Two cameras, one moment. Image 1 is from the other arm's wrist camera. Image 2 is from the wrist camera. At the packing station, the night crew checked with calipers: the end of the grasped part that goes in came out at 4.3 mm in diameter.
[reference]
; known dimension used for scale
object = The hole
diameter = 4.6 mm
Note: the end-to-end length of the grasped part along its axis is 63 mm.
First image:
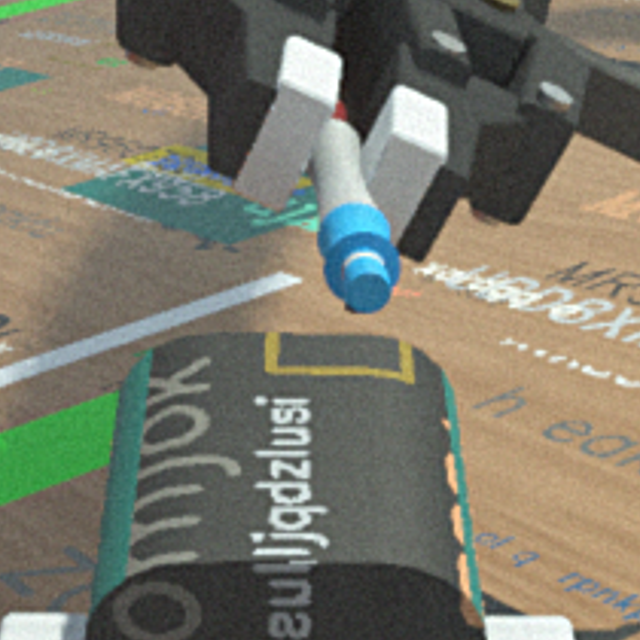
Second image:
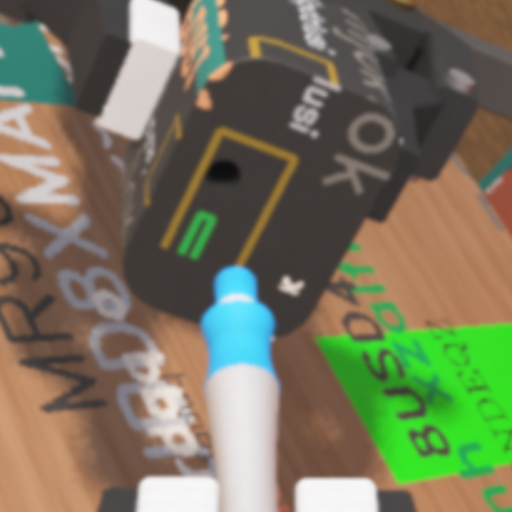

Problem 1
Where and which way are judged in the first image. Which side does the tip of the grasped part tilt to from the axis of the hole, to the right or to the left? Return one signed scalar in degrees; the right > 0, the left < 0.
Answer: 4.0
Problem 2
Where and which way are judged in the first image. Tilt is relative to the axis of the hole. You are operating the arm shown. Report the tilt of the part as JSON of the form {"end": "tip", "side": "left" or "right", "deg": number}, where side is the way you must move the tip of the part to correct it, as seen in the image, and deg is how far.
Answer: {"end": "tip", "side": "left", "deg": 4.0}
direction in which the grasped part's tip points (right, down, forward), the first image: [0.05, 0.43, -0.90]
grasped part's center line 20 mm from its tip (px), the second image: x=243, y=419
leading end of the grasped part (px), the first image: x=368, y=293
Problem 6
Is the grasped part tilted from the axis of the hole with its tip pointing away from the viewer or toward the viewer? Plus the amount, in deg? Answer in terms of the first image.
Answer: 9.4° toward
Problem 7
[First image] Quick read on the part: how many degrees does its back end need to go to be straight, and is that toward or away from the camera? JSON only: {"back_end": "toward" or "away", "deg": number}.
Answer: {"back_end": "toward", "deg": 9.4}
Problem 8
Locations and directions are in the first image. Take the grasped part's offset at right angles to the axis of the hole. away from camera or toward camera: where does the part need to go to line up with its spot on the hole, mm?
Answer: away from camera, 3 mm
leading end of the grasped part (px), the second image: x=235, y=281
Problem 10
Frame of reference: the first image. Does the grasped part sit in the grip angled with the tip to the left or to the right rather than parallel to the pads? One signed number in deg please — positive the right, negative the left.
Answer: 3.2
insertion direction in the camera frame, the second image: [-0.08, -0.57, 0.82]
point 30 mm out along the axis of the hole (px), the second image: x=236, y=306
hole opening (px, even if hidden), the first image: x=361, y=508
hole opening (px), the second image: x=223, y=175
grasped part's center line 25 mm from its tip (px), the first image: x=346, y=212
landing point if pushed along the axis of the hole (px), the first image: x=381, y=479
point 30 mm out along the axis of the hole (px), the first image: x=351, y=321
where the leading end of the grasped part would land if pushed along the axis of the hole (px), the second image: x=221, y=152
